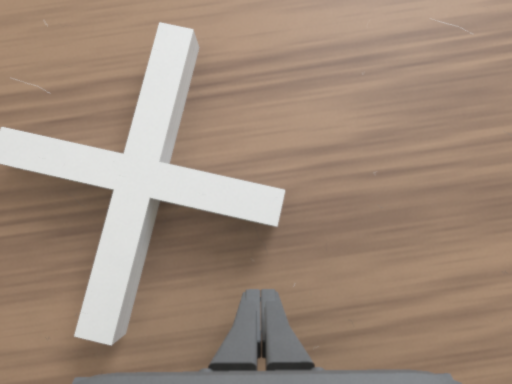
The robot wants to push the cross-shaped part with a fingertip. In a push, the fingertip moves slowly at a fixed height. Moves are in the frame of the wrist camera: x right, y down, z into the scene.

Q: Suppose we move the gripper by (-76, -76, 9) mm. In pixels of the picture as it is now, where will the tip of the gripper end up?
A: (105, 135)

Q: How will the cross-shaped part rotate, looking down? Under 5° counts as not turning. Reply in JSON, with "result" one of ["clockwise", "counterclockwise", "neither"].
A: {"result": "neither"}
